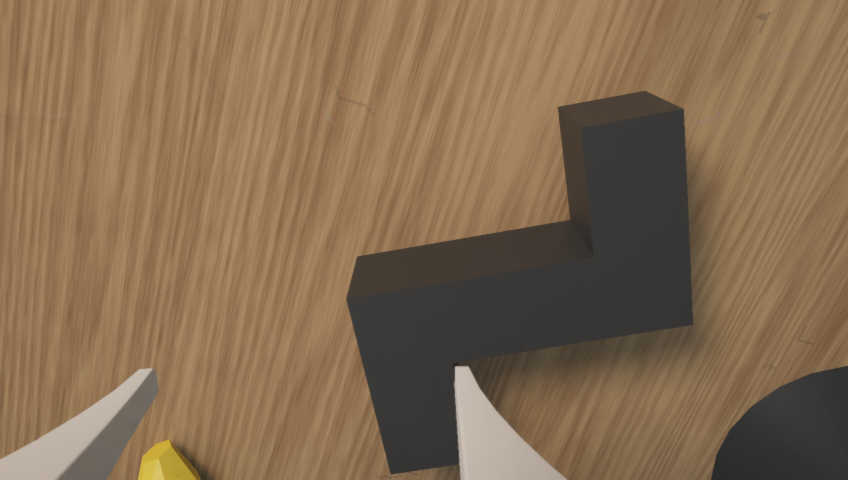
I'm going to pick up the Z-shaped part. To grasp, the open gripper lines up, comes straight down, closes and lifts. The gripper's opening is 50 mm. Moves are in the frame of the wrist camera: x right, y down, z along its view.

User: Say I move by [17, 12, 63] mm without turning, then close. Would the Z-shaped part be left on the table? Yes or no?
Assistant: No

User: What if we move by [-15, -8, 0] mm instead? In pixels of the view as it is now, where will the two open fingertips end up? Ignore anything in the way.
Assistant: [68, 330] and [365, 328]

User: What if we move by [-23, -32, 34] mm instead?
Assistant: [114, 200] and [342, 198]

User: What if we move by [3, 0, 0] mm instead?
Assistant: [172, 379] and [469, 377]

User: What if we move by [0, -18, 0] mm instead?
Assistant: [157, 274] and [454, 272]

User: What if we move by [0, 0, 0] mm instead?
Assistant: [157, 381] and [454, 379]

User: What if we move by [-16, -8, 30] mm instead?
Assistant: [141, 311] and [375, 309]
